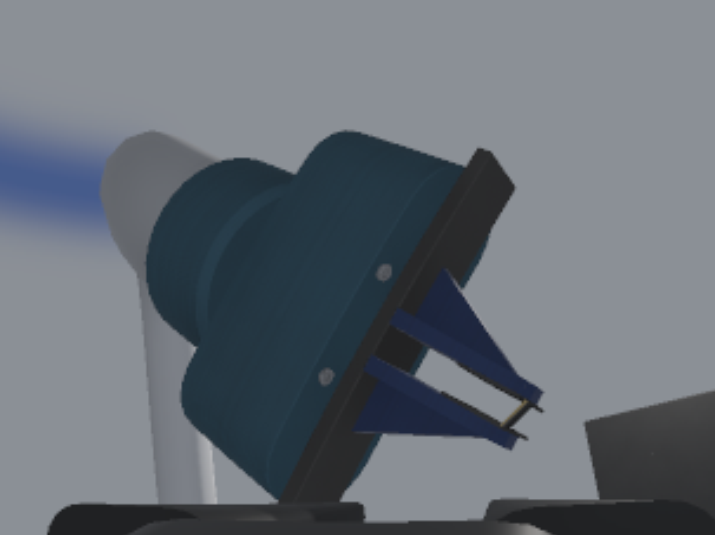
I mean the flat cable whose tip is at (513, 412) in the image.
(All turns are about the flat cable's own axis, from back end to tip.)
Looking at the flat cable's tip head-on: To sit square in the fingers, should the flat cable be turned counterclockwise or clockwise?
counterclockwise

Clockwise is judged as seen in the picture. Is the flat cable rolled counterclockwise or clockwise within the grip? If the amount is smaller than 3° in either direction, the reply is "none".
clockwise

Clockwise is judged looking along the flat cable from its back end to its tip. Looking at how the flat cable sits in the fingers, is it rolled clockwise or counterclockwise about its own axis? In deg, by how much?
17° counterclockwise

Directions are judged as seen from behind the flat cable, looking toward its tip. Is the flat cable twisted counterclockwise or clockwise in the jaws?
counterclockwise
